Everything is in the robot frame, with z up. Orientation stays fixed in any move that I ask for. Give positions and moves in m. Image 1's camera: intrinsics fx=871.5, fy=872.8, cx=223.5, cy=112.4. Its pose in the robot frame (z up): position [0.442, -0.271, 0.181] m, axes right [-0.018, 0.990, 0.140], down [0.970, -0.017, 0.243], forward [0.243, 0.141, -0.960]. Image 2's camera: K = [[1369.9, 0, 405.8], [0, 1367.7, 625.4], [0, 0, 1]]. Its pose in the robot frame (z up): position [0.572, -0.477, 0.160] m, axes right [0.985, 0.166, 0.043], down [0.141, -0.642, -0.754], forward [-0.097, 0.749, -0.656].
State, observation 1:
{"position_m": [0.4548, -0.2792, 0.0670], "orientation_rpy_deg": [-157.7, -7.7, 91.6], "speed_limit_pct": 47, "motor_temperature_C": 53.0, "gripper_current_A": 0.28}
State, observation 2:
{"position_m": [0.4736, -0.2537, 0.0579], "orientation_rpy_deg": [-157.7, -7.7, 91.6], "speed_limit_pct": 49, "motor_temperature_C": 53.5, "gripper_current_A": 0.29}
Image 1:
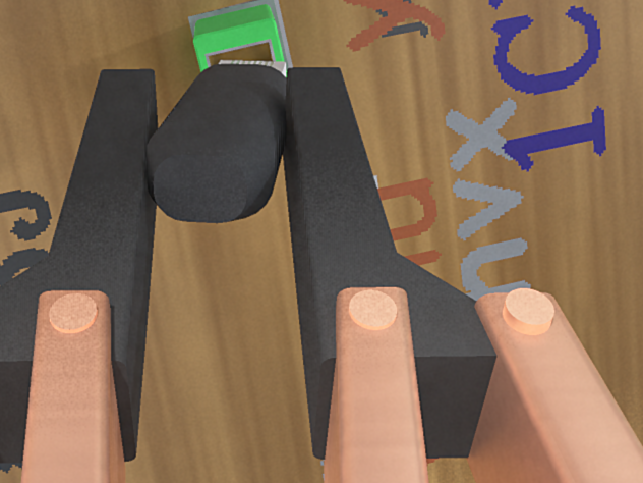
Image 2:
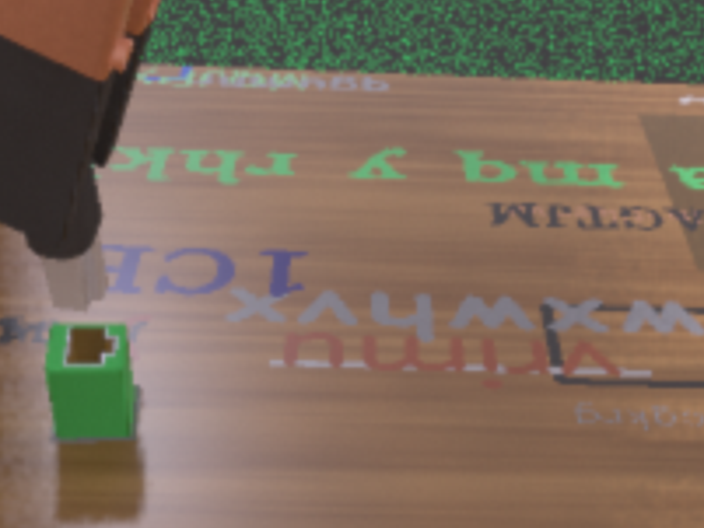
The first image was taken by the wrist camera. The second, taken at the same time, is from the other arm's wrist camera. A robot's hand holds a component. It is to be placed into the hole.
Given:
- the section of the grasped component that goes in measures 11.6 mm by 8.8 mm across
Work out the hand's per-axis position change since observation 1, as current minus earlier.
[0.0188, 0.0255, -0.0091]
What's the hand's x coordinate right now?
0.4736
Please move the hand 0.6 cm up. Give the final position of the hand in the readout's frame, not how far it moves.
[0.4736, -0.2537, 0.0639]
